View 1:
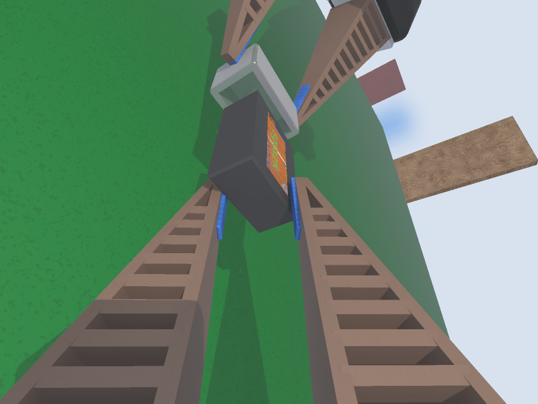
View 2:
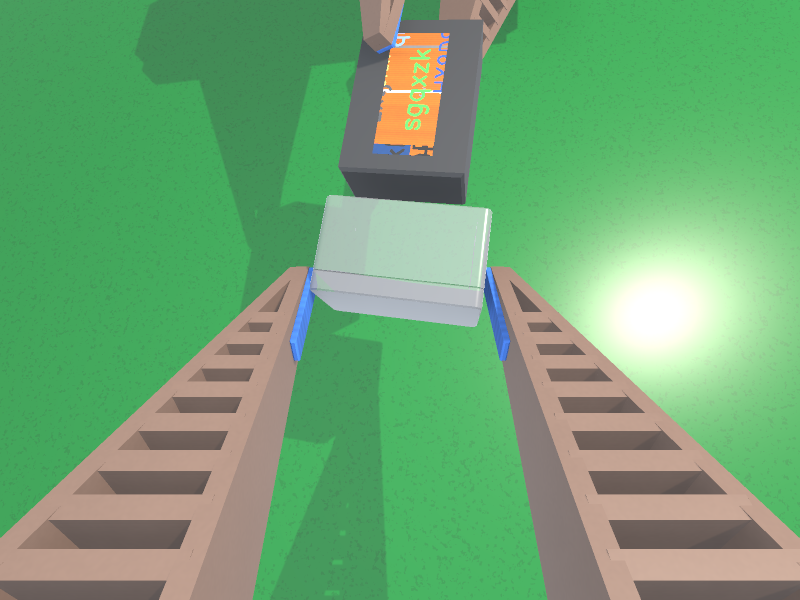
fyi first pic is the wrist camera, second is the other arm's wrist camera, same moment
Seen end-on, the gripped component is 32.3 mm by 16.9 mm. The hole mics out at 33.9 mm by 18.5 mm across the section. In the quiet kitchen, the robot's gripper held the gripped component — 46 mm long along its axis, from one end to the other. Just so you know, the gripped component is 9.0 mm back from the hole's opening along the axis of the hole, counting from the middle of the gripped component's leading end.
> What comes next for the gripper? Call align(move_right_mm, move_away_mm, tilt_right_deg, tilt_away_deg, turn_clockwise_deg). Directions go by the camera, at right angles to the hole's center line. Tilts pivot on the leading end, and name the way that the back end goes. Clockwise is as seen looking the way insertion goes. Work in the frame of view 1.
align(-2.1, -2.5, 0, 0, -3)

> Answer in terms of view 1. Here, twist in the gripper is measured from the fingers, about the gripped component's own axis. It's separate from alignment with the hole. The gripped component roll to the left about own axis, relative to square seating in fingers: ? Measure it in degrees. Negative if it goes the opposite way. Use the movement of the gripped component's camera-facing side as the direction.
31

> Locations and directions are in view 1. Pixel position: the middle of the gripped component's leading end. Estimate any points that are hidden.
(260, 128)

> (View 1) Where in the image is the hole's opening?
(256, 113)

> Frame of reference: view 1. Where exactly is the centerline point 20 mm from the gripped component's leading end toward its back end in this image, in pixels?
(258, 154)

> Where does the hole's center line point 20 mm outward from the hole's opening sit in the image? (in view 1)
(254, 136)

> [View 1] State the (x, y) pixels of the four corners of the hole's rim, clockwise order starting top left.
(218, 93), (252, 70), (291, 131), (259, 148)

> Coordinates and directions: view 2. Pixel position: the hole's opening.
(411, 221)

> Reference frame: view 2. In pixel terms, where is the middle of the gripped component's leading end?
(404, 188)

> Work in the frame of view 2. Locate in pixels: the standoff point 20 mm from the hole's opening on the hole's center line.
(421, 152)

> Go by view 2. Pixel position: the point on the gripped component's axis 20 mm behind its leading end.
(414, 122)

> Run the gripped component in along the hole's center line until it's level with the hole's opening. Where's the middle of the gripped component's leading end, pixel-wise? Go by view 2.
(399, 219)

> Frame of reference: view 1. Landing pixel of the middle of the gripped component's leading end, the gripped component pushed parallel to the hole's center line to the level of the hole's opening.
(260, 118)
